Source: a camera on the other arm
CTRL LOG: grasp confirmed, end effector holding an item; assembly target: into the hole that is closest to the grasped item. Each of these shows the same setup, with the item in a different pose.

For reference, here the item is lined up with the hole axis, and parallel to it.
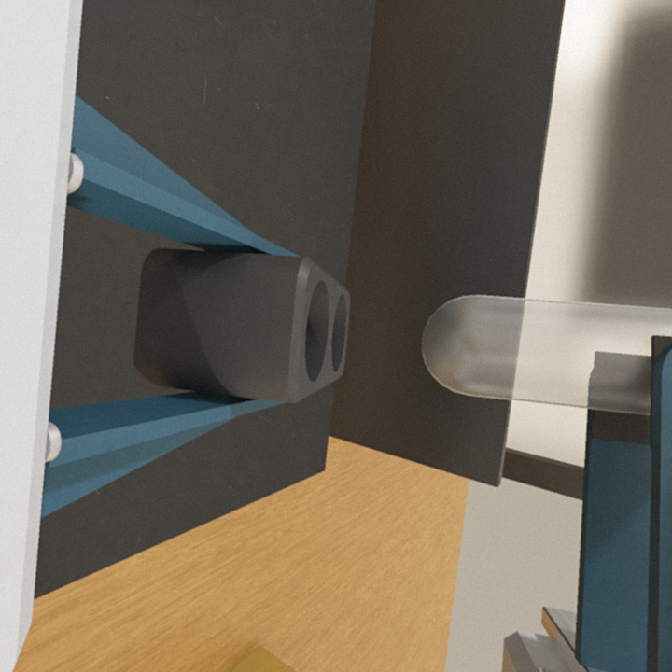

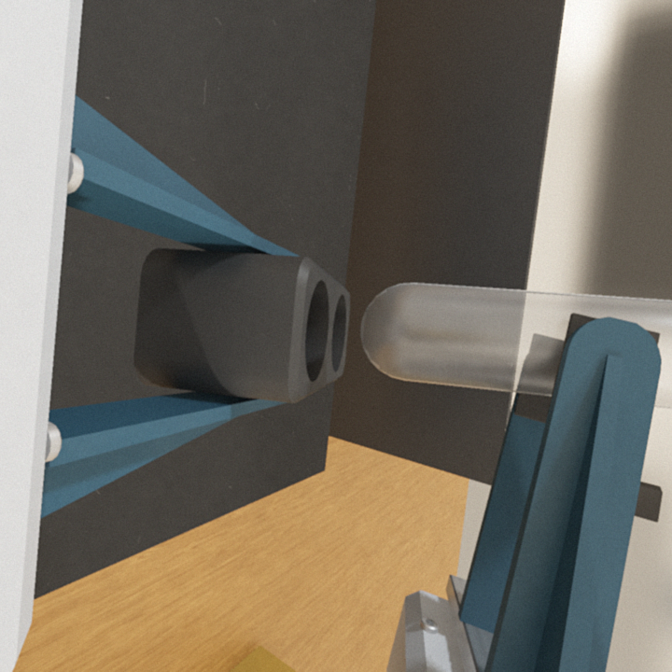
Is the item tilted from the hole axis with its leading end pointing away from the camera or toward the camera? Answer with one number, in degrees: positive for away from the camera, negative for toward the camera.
0.0
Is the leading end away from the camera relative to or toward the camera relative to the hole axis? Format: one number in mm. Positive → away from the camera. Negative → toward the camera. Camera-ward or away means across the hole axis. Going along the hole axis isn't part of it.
0.3
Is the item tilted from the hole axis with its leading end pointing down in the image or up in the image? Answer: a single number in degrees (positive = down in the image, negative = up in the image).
0.0
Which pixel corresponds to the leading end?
(361, 327)

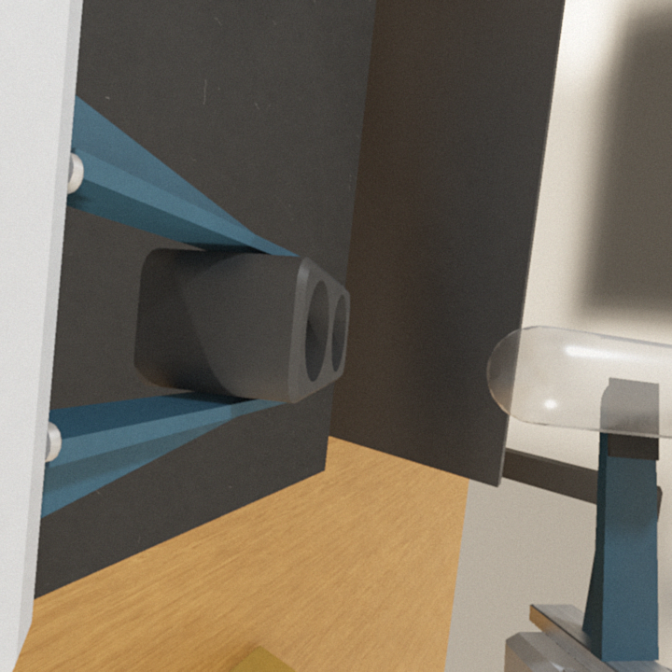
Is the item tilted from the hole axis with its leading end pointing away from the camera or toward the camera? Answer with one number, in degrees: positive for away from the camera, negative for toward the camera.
-20.4
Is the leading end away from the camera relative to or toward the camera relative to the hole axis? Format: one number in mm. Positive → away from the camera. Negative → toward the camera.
-1.0
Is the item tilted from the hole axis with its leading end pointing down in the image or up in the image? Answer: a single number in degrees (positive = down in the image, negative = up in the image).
-1.9
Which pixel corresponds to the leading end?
(495, 369)

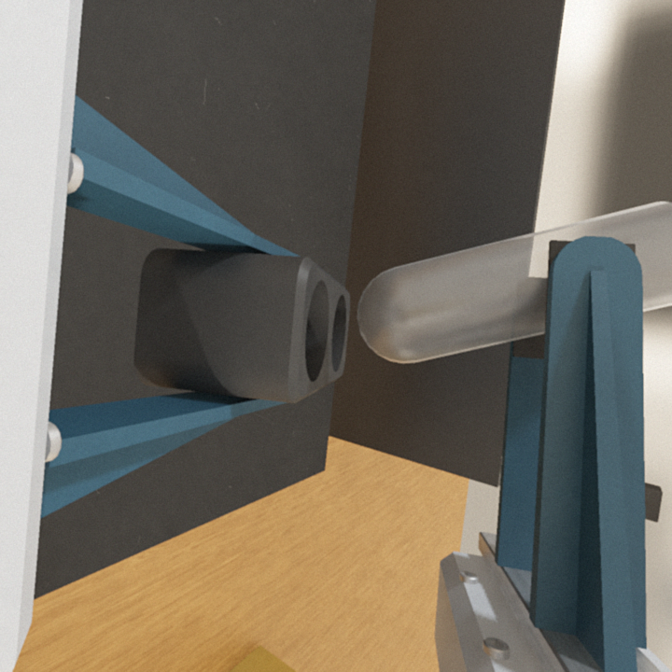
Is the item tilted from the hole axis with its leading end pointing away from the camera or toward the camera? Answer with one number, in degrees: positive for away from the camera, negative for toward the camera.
-3.7
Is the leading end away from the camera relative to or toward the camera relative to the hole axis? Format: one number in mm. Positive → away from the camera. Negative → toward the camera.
0.5
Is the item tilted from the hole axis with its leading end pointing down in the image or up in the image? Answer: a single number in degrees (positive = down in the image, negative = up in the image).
18.3
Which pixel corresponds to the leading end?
(359, 326)

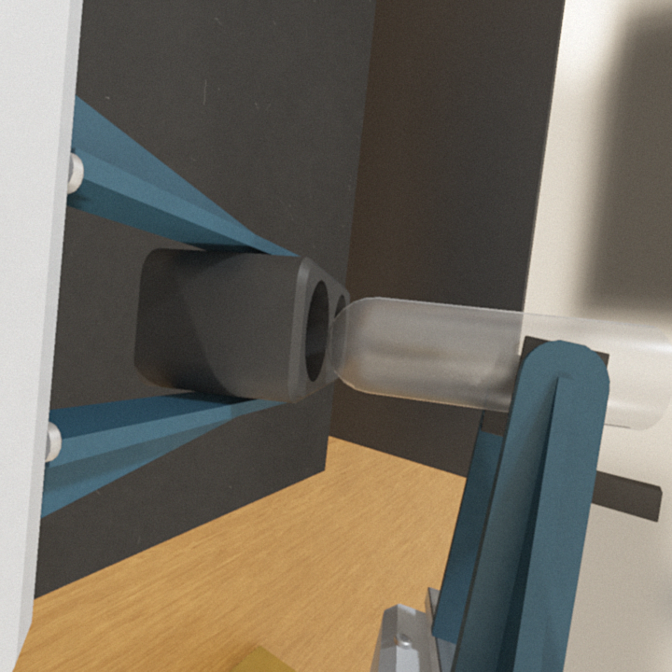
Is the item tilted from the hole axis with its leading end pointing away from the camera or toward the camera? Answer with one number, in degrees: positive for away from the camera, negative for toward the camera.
-0.9
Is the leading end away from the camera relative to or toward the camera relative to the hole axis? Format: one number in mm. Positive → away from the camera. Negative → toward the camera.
0.5
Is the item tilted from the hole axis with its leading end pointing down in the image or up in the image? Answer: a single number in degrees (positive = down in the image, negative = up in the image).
-1.6
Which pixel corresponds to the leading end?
(328, 339)
